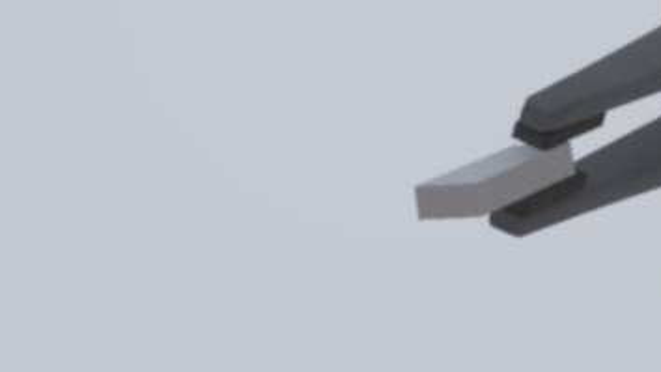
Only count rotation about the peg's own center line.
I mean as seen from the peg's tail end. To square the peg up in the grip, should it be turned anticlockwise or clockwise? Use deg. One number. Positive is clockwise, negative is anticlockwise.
-26
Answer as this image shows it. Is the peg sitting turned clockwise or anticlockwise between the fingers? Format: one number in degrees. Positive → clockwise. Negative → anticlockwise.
-26
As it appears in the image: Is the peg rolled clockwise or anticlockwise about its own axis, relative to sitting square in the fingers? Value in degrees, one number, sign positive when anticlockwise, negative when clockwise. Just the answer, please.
+26
